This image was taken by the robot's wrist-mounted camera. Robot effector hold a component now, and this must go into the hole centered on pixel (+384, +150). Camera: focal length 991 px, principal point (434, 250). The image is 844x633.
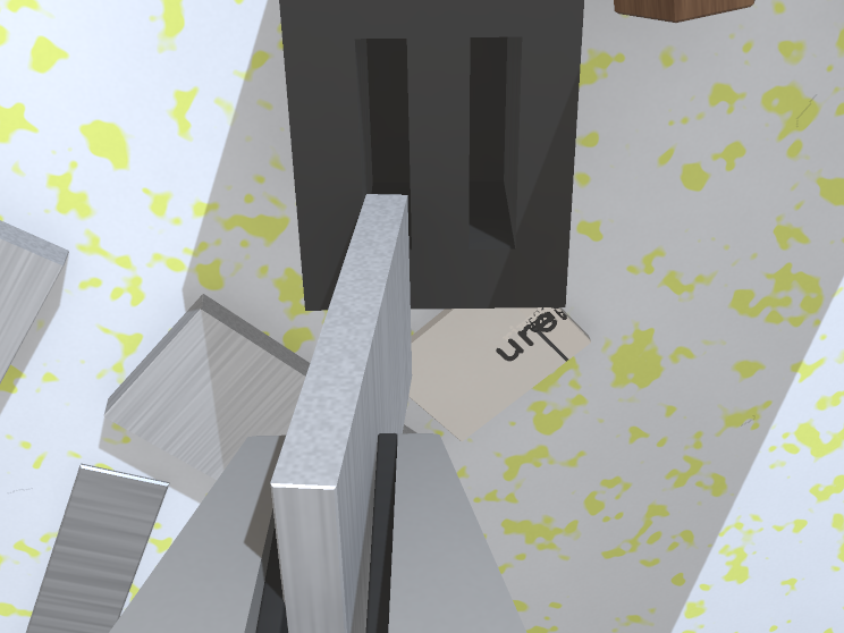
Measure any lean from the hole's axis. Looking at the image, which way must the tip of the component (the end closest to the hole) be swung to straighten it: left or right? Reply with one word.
left

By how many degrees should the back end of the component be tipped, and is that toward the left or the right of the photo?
5°, toward the right.

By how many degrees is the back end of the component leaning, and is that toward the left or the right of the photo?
5°, toward the left.

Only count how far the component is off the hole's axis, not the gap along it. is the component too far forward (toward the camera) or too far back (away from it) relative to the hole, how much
too far back, 18.9 mm

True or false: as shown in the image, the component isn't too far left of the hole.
True

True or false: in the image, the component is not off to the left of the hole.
True
